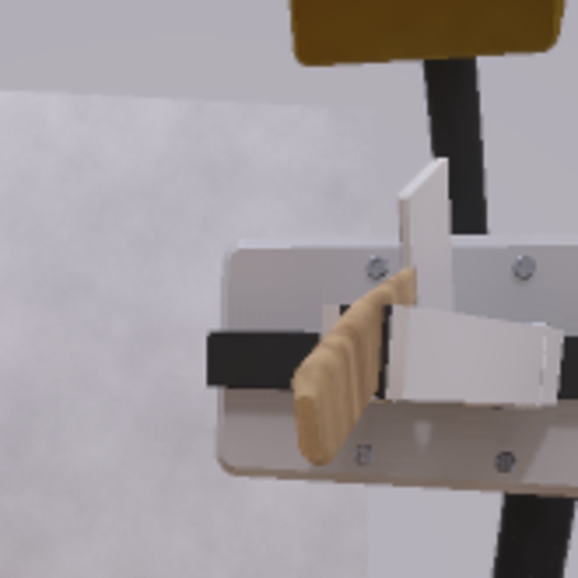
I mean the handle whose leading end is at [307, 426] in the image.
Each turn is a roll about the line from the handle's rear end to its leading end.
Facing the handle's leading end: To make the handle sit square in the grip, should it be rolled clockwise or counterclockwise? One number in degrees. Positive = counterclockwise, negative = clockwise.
-5
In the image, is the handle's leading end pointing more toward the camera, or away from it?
Toward
